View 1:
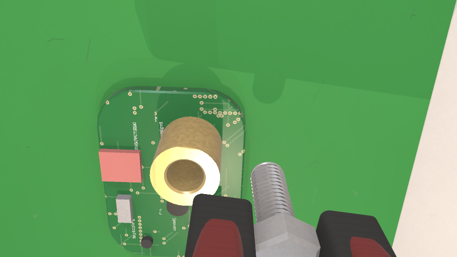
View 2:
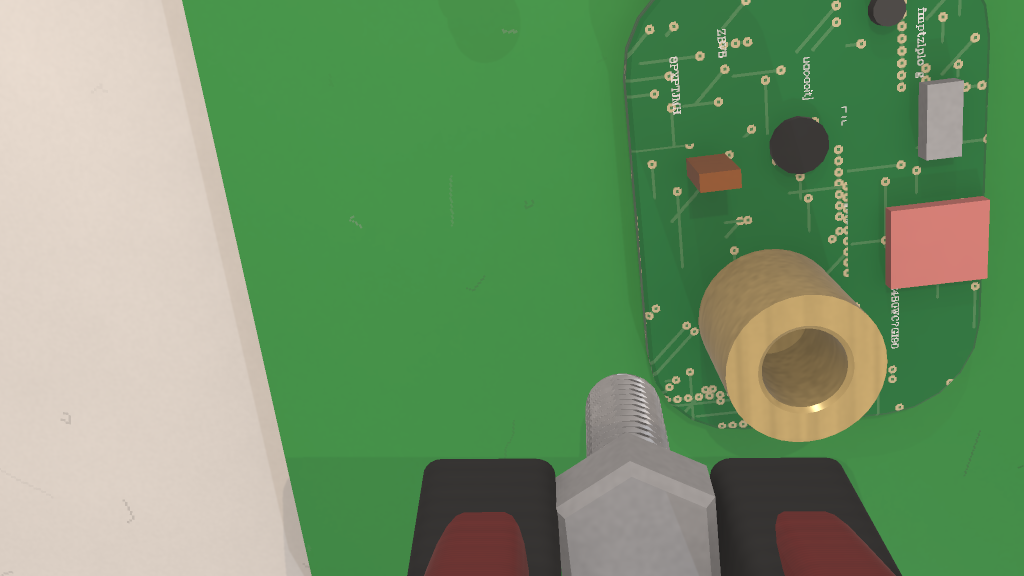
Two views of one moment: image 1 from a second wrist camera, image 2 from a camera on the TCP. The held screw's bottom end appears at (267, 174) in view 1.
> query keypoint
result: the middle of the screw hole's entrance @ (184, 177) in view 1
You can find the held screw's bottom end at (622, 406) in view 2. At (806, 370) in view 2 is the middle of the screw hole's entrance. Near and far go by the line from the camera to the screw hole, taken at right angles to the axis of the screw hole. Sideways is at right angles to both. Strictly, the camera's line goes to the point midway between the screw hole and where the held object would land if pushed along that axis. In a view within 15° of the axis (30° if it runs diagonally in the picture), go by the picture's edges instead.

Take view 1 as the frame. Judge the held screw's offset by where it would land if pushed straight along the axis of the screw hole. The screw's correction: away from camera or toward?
Away from the camera.
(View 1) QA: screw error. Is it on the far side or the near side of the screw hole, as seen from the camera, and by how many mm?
Near side, 2 mm
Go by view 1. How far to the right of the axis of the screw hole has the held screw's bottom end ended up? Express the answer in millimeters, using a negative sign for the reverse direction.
19
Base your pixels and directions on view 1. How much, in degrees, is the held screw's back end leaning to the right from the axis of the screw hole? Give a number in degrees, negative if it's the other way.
3
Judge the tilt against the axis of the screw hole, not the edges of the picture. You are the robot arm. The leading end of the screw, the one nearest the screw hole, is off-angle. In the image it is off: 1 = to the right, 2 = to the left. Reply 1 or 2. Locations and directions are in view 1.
2
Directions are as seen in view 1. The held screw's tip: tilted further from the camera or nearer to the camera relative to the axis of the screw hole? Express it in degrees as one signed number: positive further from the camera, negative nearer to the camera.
-3
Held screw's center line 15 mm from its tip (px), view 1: (275, 217)
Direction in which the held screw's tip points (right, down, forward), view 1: [-0.03, -0.49, 0.87]
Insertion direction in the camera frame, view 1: [0.02, -0.45, 0.89]
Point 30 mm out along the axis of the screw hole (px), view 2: (918, 532)
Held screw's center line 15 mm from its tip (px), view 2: (629, 473)
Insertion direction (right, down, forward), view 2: [0.01, -0.33, 0.94]
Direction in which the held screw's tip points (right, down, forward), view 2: [0.07, -0.29, 0.96]
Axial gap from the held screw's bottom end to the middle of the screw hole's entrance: 0 mm
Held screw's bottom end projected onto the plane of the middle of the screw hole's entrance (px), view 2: (622, 405)
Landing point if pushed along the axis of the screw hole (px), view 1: (266, 174)
